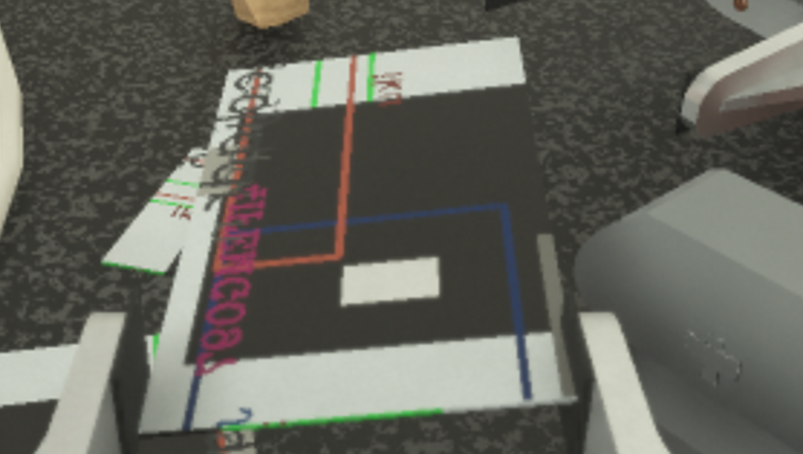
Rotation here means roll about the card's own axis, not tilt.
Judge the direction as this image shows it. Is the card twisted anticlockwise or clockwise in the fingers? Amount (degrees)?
9.2° anticlockwise
